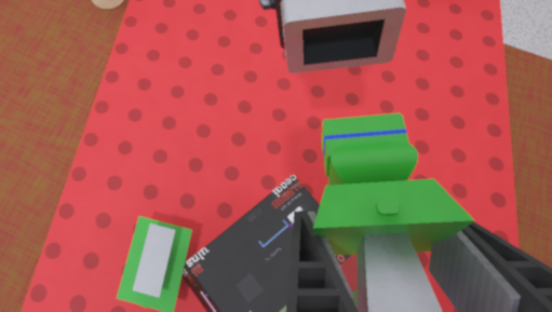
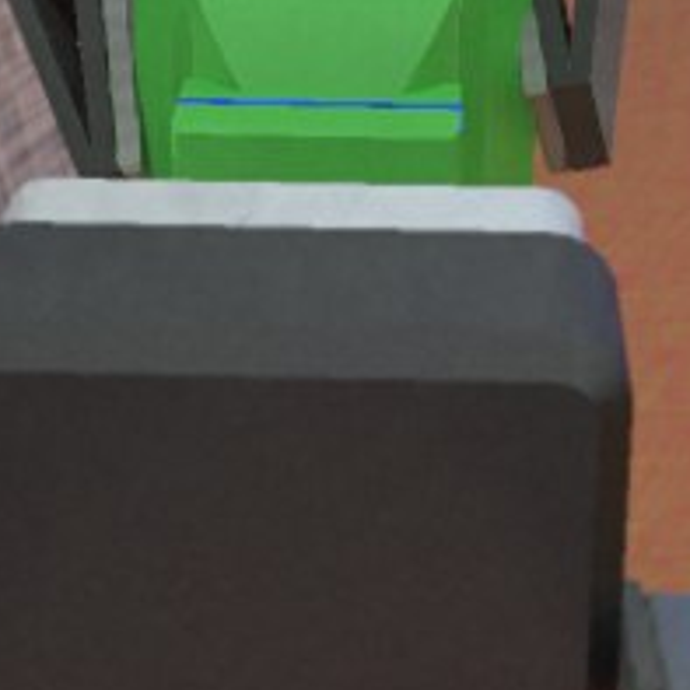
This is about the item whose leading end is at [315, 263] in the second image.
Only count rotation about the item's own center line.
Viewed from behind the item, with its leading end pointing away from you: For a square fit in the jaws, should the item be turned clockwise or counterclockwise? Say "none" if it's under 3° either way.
Clockwise
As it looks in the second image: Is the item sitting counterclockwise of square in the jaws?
No
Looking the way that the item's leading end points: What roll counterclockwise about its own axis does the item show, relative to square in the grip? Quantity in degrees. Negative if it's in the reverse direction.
13
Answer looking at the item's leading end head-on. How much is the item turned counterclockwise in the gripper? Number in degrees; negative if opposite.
-13
